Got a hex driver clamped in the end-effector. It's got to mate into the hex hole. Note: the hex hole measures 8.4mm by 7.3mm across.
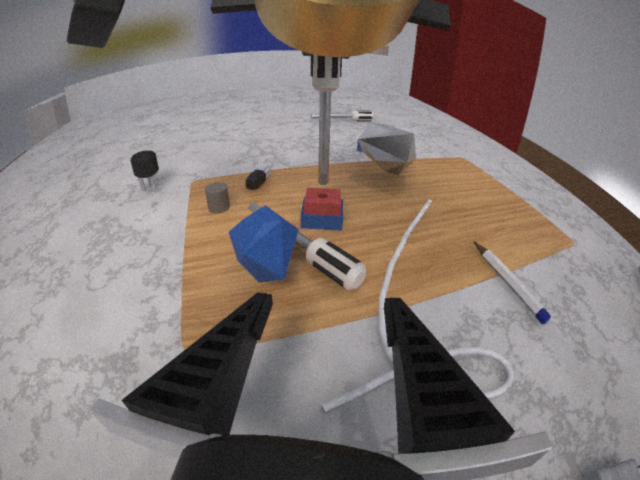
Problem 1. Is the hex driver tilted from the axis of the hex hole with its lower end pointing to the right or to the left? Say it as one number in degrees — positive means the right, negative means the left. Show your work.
Lower end at (323, 183)
50 mm back along its center line: (324, 121)
If it were straight, that would be at (326, 122)
The difference has a component of 1.6 px to the left
At about 1.41 px/mm, that's 1.6 / 1.41 = 1.1 mm
Its tail end leans asin(1.1 / 50) = 1° that way, so its lower end points to the right
So: 1
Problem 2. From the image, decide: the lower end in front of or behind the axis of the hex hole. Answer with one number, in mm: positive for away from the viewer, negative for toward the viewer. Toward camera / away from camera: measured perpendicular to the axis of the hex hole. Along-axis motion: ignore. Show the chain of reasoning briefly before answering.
Lower end at (323, 183), hex hole at (322, 196)
Gap along the axis ≈ 9.0 mm
Pushed straight in, it lands at (322, 193)
Its miss has a component of 2.7 px away from the viewer
Scale that way ≈ 0.61 px/mm
Offset = 2.7 / 0.61 = 4.4 mm
So: 4.4
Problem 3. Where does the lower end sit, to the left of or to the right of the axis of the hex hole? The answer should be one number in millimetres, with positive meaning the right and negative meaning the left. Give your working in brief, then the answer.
Lower end at (323, 183), hex hole at (322, 196)
Gap along the axis ≈ 9.0 mm
Pushed straight in, it lands at (322, 193)
Its miss has a component of 0.2 px to the left
Scale that way ≈ 1.26 px/mm
Offset = 0.2 / 1.26 = 0.2 mm
So: -0.2
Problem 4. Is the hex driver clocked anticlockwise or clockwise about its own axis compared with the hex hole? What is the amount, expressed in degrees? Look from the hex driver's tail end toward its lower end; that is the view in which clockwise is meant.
Unclear from this view: probably between 18° clockwise and 28° anticlockwise. I'd look again from closer, or from another side.
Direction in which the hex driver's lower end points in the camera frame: [-0.02, 0.79, 0.61]
